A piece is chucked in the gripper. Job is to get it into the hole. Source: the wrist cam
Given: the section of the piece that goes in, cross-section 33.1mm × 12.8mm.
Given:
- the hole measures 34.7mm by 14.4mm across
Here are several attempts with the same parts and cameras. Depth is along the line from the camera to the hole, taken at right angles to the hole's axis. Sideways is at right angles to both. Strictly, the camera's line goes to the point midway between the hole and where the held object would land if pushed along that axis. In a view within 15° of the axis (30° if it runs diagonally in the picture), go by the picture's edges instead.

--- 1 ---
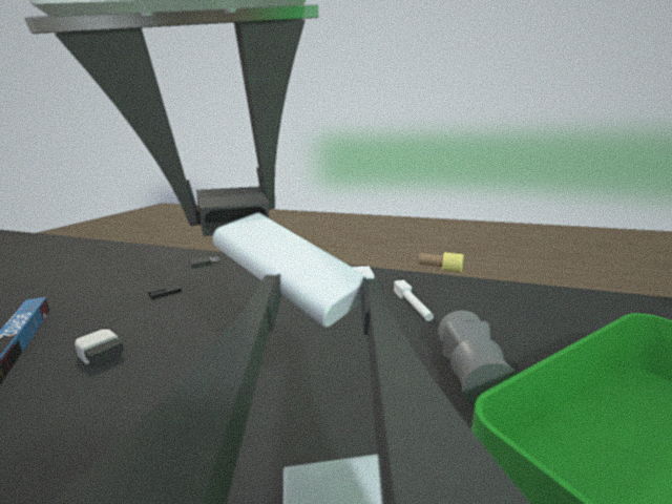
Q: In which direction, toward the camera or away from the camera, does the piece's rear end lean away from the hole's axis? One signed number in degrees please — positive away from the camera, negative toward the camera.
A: 10
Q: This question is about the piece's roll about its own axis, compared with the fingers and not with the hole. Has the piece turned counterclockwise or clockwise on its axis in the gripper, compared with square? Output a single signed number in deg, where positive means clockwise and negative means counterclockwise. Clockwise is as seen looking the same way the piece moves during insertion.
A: 4
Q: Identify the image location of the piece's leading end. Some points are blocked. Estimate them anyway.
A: (239, 229)
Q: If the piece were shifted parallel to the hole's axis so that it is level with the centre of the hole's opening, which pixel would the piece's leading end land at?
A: (237, 224)

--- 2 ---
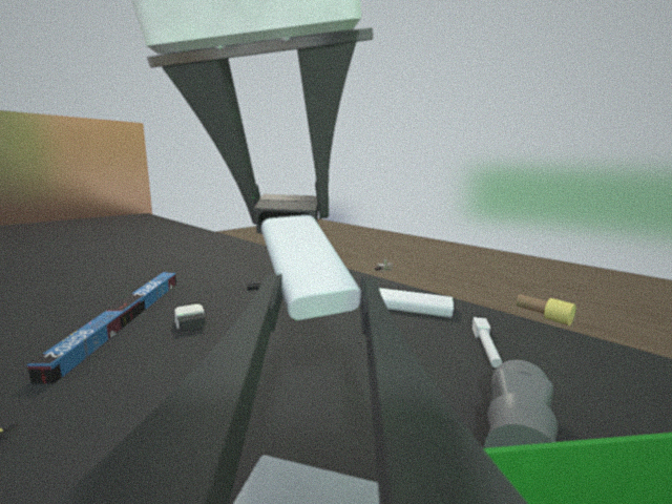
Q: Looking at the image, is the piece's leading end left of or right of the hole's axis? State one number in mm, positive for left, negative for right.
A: -2.7
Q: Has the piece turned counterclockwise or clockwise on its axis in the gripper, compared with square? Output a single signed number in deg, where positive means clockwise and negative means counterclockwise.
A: 0
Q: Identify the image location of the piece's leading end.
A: (288, 226)
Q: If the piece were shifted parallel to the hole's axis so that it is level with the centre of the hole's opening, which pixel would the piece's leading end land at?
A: (290, 222)

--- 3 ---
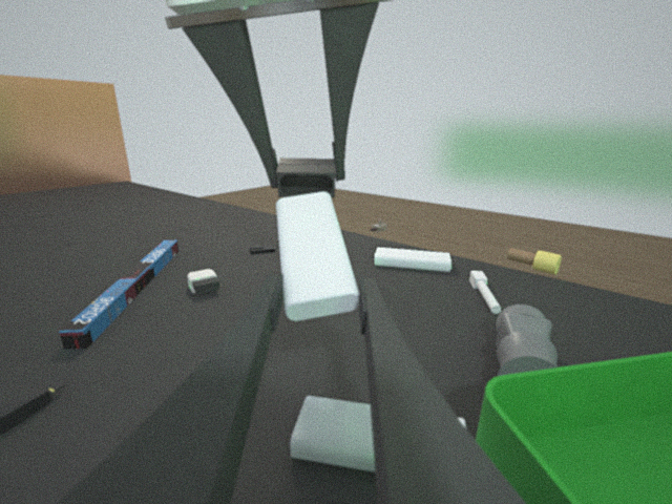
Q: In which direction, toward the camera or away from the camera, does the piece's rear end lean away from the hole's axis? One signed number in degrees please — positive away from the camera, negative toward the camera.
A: 8
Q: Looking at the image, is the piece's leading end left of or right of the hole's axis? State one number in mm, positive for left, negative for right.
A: 1.3
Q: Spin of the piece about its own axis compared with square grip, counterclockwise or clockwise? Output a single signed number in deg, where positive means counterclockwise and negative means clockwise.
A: 6
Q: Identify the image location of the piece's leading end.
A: (303, 203)
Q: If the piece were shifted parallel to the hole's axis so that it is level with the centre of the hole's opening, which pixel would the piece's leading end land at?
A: (304, 187)
